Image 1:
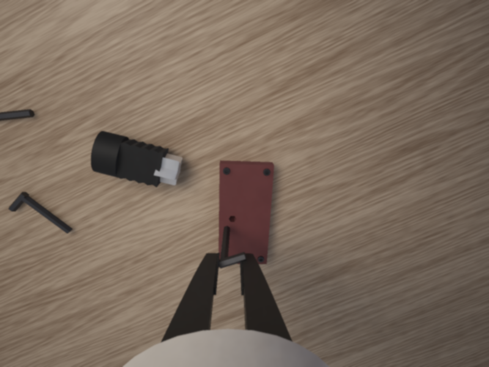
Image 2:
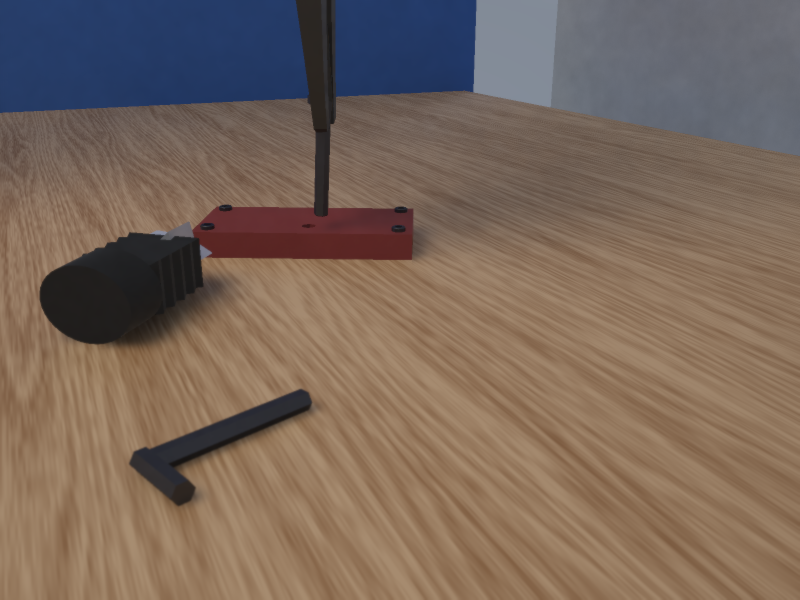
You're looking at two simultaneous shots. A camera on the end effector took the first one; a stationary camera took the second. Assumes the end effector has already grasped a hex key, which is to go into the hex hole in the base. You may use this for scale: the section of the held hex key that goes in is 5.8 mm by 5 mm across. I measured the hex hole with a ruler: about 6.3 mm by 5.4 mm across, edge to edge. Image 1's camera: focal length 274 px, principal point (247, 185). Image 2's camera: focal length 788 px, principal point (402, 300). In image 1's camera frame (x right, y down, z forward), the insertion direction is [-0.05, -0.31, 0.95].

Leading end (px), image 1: (226, 228)
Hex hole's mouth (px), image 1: (232, 218)
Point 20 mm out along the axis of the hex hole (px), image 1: (232, 230)
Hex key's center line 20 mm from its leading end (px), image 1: (225, 242)
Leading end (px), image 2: (320, 215)
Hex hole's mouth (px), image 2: (308, 225)
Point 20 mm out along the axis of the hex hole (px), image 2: (306, 177)
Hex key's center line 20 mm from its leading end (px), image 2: (322, 165)
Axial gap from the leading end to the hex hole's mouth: 6 mm
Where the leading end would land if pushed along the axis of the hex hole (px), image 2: (321, 228)
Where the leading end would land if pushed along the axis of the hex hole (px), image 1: (227, 225)
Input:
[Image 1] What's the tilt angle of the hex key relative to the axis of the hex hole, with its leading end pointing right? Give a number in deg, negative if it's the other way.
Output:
1
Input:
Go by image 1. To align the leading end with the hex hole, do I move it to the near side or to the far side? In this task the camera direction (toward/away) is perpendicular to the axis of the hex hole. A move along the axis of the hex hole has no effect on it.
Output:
Near side
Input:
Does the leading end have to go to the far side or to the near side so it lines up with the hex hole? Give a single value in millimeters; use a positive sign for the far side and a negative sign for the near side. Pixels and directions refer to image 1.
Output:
-6
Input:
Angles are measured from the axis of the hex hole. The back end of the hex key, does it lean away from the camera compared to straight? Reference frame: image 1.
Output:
Yes
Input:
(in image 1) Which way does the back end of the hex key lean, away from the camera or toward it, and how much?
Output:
Away from the camera, 3 degrees.
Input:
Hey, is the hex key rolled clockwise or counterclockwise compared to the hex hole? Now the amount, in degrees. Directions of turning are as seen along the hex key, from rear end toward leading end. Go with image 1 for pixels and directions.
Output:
Hard to tell from this view: probably between 6 degrees counterclockwise and 39 degrees counterclockwise. A closer look or another angle would help.
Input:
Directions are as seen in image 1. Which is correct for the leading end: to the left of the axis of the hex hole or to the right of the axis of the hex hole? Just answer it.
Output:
Left
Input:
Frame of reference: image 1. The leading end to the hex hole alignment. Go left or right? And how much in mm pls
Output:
4 mm right
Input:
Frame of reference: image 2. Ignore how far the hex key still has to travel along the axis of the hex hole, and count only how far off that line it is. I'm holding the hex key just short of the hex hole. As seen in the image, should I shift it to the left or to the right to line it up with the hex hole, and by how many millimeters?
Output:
To the left, 5 mm
